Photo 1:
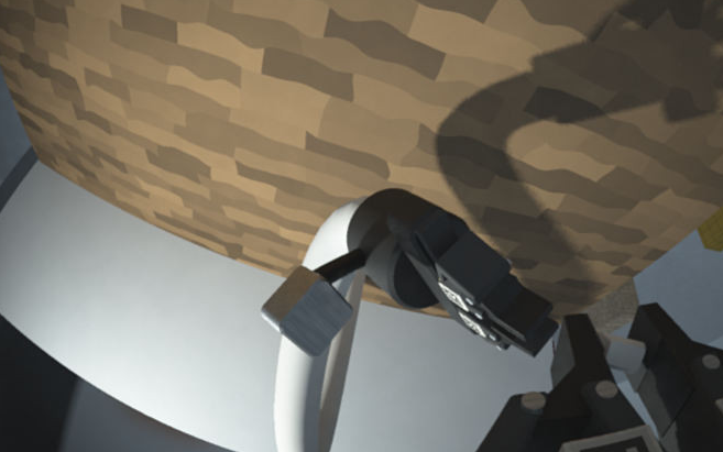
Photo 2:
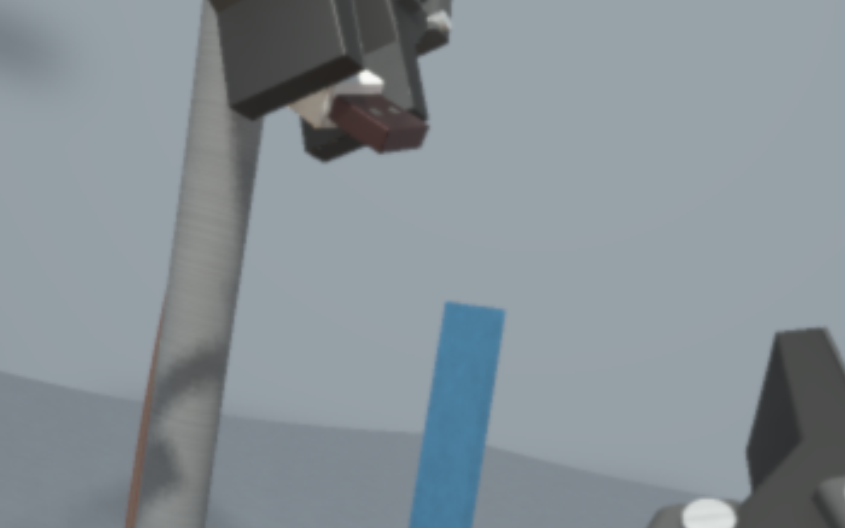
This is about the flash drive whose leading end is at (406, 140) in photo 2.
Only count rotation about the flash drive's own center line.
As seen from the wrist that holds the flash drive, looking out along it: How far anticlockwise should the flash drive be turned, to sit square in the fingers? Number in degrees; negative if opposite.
22.5
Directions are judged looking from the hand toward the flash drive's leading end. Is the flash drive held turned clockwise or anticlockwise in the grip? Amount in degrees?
22.5° clockwise
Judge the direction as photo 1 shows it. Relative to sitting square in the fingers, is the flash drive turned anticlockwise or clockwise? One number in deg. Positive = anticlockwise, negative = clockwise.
-22.5
